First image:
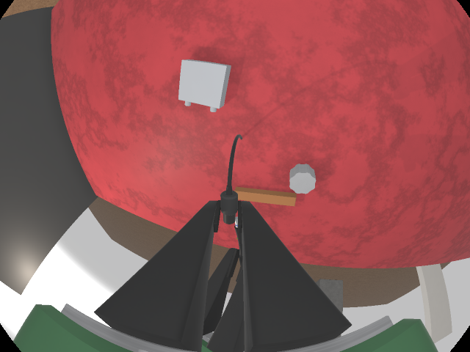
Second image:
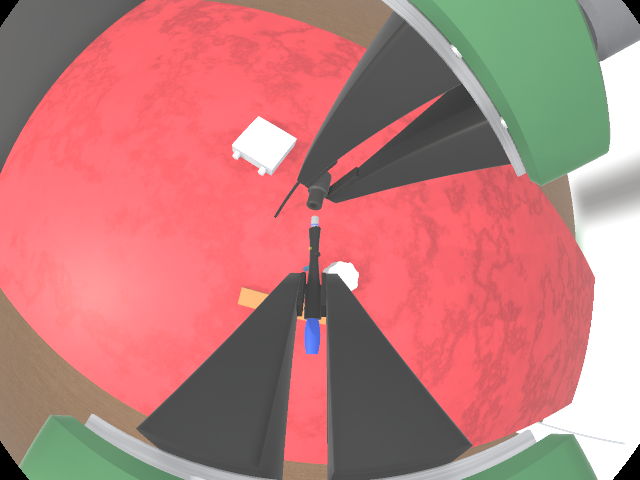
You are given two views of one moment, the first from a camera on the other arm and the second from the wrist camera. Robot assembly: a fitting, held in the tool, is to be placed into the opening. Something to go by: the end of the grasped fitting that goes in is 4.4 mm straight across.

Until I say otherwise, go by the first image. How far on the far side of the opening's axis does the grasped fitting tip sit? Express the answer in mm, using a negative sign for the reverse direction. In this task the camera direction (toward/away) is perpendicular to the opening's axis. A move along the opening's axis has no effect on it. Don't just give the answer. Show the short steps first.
The first image: tip at [236, 218], opening at [229, 220]
The second image: tip at [315, 217], opening at [313, 206]
Let g be the gap along the axis, d the offset away from the first image's camera, and s the offset to the right in the first image
s ≈ 5.8 mm
In the first image it looks -2.2 mm out along the axis: 0.77 g - 0.64 d + 0.02 s = -2.2
In the second image it looks 6.3 mm out along the axis: 0.85 g + 0.48 d + 0.23 s = 6.3
Solving: g = 2.3 mm, d = 6.3 mm
Final answer: 6.3
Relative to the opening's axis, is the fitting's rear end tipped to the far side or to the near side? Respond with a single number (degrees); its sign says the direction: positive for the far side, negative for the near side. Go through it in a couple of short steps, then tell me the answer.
Tip at [236, 218]
30 mm back along its center line: [241, 246]
If it were straight, that would be at [236, 243]
The difference has a component of 3.0 px to the near side
At about 0.81 px/mm, that's 3.0 / 0.81 = 3.7 mm
Its rear end leans asin(3.7 / 30) = 7° that way, so its tip points to the far side
Final answer: -7
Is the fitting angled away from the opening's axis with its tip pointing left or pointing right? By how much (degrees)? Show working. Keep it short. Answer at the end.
Tip at [236, 218]
30 mm back along its center line: [241, 246]
If it were straight, that would be at [236, 243]
The difference has a component of 5.2 px right
At about 1.14 px/mm, that's 5.2 / 1.14 = 4.6 mm
Its rear end leans asin(4.6 / 30) = 9° that way, so its tip points left
Final answer: 9° left
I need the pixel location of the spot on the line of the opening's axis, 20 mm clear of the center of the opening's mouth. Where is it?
[229, 239]
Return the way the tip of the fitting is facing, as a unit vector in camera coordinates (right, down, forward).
[-0.14, -0.95, -0.28]
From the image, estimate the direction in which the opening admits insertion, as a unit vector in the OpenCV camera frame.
[0.01, -0.92, -0.39]
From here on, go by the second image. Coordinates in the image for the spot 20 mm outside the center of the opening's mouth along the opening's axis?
[305, 237]
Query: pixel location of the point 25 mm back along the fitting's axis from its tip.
[314, 256]
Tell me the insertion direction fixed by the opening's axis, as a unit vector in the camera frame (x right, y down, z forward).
[0.21, -0.87, 0.44]
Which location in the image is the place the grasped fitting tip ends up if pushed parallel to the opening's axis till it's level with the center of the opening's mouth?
[315, 214]
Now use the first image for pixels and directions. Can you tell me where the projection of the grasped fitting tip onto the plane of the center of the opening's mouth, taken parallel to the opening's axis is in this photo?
[236, 215]
